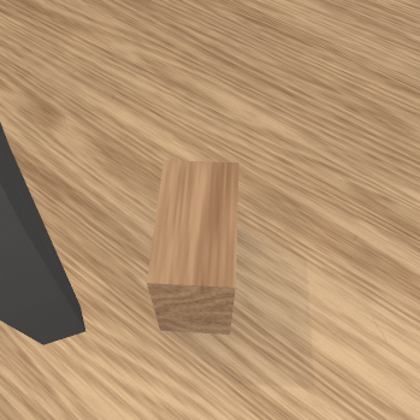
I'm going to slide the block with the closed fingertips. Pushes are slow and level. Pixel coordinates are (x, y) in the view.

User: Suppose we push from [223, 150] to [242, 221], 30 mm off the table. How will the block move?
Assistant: It slides, and turns clockwise by about 25° (seen from above).
